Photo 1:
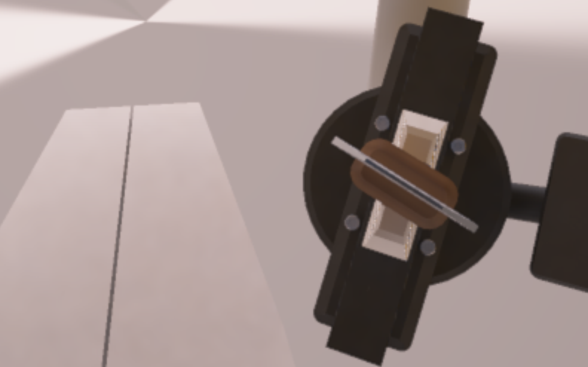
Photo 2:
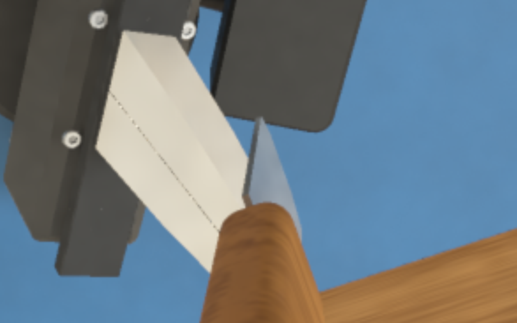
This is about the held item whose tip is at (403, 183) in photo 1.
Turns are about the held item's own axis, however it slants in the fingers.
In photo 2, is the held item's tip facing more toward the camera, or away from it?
away

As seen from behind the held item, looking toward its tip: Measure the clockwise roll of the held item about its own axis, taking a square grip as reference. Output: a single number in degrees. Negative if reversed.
-15

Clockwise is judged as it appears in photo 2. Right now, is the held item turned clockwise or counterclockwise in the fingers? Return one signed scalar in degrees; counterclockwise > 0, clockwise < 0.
15

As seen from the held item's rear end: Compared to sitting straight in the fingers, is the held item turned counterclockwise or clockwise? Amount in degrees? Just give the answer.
15° counterclockwise
